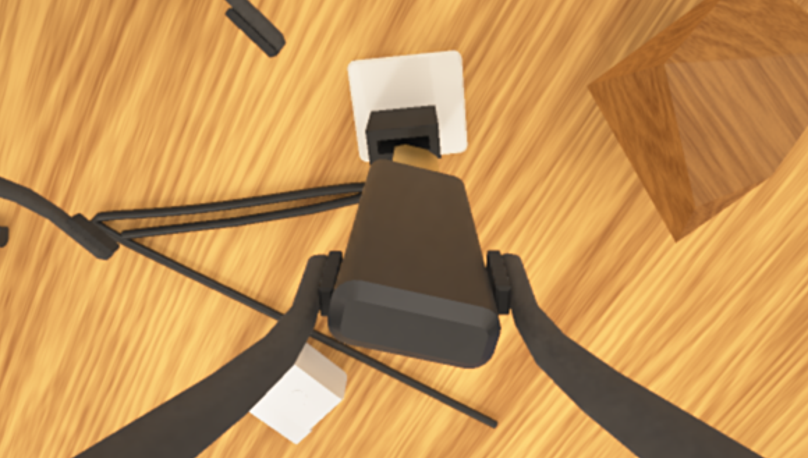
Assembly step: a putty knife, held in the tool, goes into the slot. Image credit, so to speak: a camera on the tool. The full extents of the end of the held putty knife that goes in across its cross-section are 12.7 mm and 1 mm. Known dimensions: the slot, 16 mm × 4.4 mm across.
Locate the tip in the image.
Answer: (416, 148)
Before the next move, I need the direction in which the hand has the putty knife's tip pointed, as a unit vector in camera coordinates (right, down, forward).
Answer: [-0.01, -0.39, 0.92]
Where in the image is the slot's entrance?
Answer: (403, 145)
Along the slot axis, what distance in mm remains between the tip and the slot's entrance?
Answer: Unclear when looking along the axis: probably 0 to 11 mm. A look from the side would settle it.
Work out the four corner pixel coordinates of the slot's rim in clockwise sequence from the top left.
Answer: (376, 140), (429, 135), (430, 149), (378, 154)
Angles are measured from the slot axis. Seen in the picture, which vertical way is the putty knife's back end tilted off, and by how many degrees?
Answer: Up, 2.4°
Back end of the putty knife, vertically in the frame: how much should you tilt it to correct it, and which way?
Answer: 2.4°, down
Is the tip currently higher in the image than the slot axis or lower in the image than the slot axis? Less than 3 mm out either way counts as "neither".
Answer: neither
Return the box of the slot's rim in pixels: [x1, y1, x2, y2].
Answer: [376, 135, 430, 154]
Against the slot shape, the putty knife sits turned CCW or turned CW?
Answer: CW
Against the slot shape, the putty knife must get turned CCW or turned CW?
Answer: CCW
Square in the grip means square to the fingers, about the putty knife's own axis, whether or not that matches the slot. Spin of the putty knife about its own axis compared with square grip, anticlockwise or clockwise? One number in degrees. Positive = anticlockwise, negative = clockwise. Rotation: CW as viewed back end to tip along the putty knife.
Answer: -13.7
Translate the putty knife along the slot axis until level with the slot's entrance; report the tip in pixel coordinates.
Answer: (416, 147)
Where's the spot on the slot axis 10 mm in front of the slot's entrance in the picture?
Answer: (403, 153)
